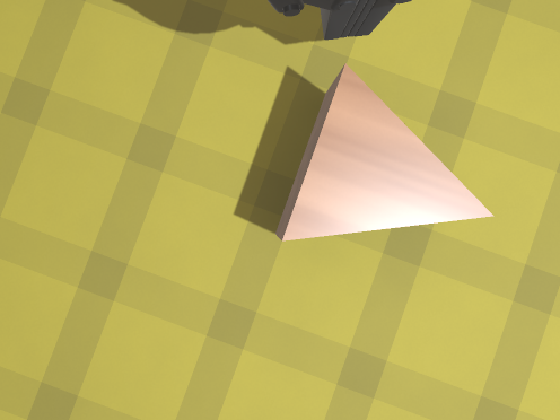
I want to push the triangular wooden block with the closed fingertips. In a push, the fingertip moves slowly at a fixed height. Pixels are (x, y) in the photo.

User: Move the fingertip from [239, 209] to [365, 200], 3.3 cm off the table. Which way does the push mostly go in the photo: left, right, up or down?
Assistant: right

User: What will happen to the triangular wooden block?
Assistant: It slides, and turns counterclockwise by about 40° (seen from above).
